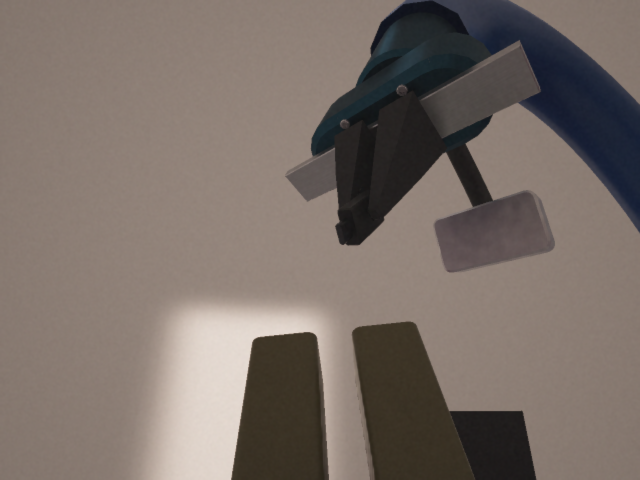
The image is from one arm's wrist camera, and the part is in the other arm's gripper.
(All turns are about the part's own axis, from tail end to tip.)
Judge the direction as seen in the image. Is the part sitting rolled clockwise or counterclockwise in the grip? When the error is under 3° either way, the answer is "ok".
Clockwise
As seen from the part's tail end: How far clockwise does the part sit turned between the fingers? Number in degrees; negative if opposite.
-14
